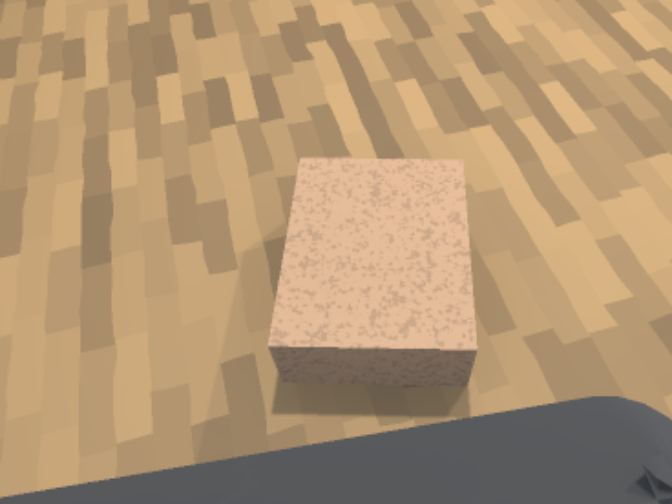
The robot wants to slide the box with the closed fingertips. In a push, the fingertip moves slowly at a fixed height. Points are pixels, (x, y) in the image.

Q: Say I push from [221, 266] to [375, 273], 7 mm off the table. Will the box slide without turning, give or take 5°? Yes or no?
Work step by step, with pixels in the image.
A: In the image, it goes mostly right.
The center of mass is at [378, 264]. Projected to the push's height, it's at [378, 273].
The push's line passes through the center of mass.
Pushing right, through the center of mass, slides it with almost no turn.
Answer: Yes
